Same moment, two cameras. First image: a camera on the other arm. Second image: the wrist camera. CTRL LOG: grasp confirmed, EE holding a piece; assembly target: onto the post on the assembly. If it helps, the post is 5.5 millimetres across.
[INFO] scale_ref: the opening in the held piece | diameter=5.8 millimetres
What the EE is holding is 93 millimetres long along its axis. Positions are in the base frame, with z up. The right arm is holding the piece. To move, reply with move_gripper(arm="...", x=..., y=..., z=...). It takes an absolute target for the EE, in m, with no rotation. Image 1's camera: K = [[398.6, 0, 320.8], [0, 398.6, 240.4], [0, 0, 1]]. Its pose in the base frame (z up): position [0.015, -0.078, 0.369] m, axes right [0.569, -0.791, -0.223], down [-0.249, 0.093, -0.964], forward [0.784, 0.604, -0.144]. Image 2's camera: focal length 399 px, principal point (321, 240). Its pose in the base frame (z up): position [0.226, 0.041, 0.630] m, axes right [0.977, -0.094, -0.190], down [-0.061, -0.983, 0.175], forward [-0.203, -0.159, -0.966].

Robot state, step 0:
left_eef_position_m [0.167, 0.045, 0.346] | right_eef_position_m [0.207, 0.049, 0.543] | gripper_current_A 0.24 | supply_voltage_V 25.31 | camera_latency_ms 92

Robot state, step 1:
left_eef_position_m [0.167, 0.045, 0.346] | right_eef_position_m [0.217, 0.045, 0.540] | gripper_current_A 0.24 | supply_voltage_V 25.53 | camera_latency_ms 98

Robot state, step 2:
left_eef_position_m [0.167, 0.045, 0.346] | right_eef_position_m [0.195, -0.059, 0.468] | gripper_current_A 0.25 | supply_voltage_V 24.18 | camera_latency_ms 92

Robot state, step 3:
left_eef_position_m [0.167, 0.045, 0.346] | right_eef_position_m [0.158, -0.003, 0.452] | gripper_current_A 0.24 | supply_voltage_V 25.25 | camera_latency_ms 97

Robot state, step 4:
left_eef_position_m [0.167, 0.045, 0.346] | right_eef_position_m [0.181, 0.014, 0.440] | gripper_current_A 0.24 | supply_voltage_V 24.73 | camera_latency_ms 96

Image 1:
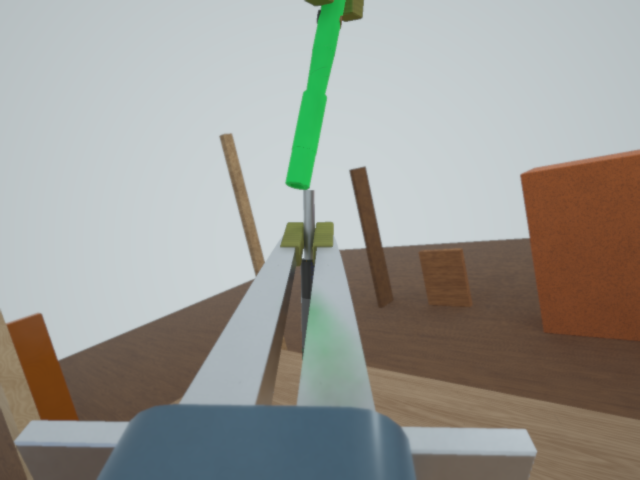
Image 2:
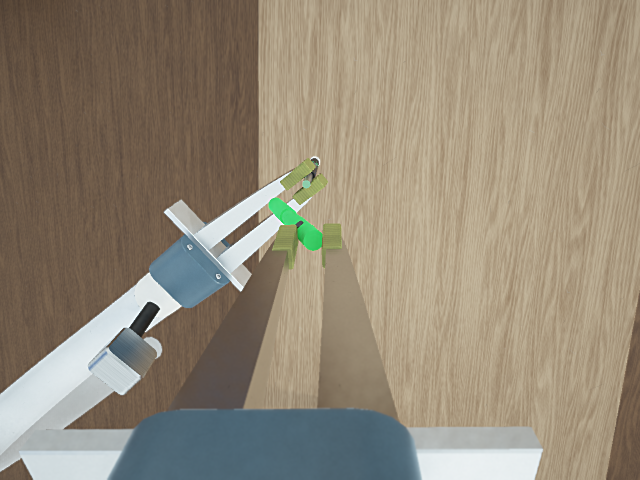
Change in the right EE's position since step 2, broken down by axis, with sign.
[-0.014, 0.073, -0.028]
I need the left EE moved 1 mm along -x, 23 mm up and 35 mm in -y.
move_gripper(arm="left", x=0.166, y=0.010, z=0.369)
